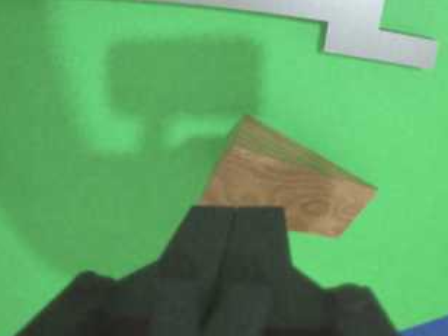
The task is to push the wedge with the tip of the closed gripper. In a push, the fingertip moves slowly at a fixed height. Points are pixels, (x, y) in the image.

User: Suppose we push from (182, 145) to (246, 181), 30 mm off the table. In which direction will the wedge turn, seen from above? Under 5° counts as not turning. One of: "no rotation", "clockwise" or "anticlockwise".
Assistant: no rotation
